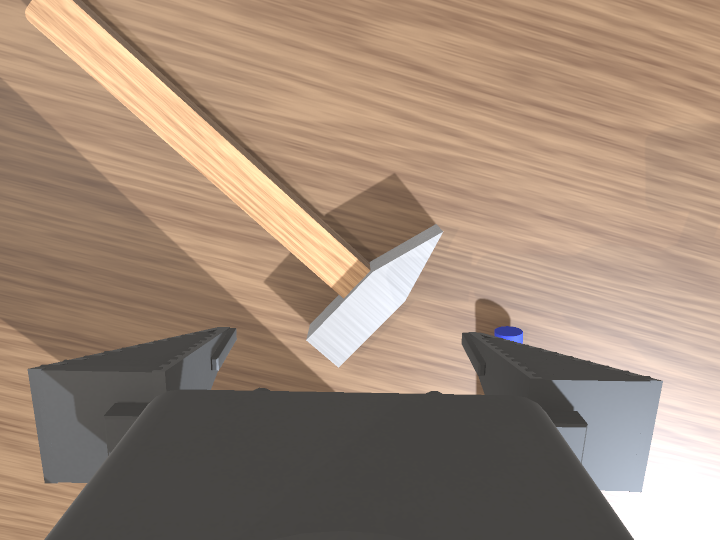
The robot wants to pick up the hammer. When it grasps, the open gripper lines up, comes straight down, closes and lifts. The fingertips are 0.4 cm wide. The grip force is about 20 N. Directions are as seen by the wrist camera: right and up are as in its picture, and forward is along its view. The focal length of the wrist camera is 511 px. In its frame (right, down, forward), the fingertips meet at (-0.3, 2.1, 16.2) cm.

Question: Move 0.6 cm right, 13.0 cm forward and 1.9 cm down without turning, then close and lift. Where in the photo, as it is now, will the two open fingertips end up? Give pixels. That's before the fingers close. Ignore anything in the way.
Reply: (302, 338) and (427, 340)

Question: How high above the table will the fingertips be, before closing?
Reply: 1.4 cm

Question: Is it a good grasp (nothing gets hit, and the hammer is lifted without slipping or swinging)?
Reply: No.
